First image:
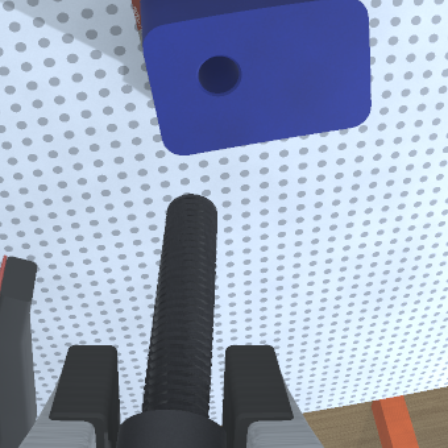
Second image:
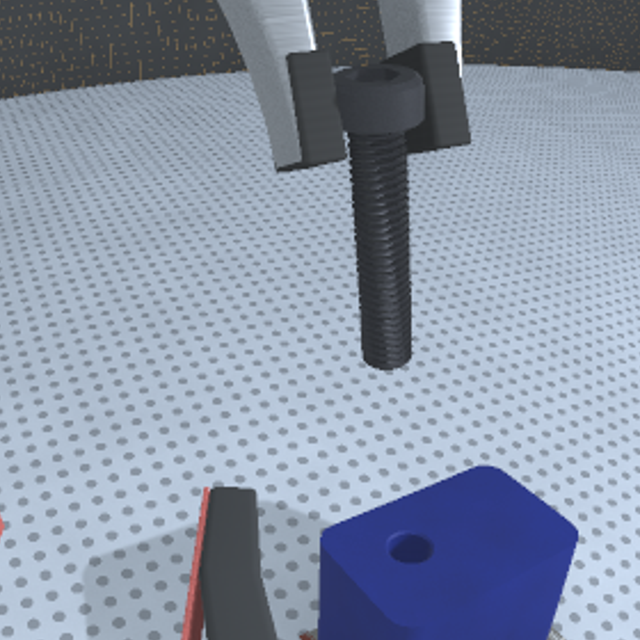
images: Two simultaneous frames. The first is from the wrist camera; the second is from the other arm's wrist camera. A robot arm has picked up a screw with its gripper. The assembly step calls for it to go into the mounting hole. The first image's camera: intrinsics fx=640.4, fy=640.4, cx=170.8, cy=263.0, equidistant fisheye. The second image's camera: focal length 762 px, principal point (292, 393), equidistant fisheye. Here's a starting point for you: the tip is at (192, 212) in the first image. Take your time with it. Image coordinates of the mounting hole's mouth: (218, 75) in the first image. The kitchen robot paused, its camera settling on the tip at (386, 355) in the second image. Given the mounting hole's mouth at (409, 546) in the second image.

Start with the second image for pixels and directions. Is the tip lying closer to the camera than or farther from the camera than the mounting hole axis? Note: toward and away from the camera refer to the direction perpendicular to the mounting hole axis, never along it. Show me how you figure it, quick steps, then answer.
The second image: tip at (386, 355), mounting hole at (409, 546)
The first image: tip at (192, 212), mounting hole at (218, 75)
Let g be the gap along the axis, d the offset away from the second image's camera, and s the offset to the right in the second image
s ≈ -10.3 mm
In the second image it looks 43.0 mm out along the axis: 0.74 g + 0.67 d + 0.02 s = 43.0
In the first image it looks 27.7 mm out along the axis: 0.41 g - 0.61 d + 0.68 s = 27.7
Solving: g = 68.3 mm, d = -11.0 mm
=> closer
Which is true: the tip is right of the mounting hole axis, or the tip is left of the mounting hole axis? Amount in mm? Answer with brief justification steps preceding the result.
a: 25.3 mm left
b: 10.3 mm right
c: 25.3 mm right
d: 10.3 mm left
Tip at (386, 355), mounting hole at (409, 546)
Gap along the axis ≈ 68.2 mm
Pushed straight in, it lands at (371, 569)
Its miss has a component of 35.8 px left
Scale that way ≈ 3.46 px/mm
Offset = 35.8 / 3.46 = 10.3 mm
=> d
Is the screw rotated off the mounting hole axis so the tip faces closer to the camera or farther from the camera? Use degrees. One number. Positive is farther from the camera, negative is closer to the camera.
9
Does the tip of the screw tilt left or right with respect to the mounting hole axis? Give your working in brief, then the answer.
Tip at (386, 355)
50 mm back along its center line: (378, 153)
If it were straight, that would be at (397, 142)
The difference has a component of 17.2 px left
At about 4.96 px/mm, that's 17.2 / 4.96 = 3.5 mm
Its tail end leans asin(3.5 / 50) = 4° that way, so its tip points right
=> right
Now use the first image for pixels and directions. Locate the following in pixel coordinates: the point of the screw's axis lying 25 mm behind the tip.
(185, 294)
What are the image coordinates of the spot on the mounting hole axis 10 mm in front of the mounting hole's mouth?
(223, 88)
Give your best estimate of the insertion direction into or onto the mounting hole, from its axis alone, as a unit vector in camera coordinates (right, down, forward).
[-0.06, -0.64, 0.77]
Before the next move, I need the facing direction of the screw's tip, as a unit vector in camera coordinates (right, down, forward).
[0.08, -0.71, 0.70]
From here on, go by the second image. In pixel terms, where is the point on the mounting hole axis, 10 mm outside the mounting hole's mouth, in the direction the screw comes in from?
(412, 521)
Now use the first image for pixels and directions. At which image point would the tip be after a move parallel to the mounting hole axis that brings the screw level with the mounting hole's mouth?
(173, 89)
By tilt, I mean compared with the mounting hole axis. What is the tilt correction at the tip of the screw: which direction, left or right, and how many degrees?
Left, 9°
